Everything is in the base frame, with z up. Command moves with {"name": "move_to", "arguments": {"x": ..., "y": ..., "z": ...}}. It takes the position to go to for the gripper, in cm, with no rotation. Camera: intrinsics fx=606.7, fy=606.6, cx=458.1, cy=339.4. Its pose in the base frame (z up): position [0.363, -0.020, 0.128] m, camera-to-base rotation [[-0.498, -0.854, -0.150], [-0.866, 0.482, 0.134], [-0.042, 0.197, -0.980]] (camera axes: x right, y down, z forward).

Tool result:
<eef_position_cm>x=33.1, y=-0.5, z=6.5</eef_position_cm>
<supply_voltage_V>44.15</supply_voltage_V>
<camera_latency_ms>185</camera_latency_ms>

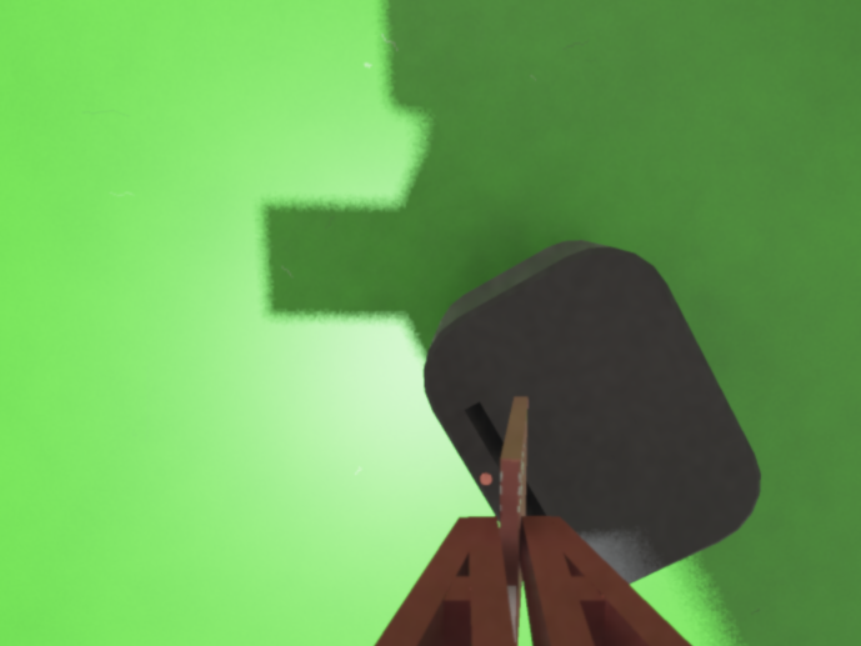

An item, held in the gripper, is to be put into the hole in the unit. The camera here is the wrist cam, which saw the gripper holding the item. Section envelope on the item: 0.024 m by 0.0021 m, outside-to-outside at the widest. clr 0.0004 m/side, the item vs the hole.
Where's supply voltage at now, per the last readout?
44.15 V
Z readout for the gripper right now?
6.5
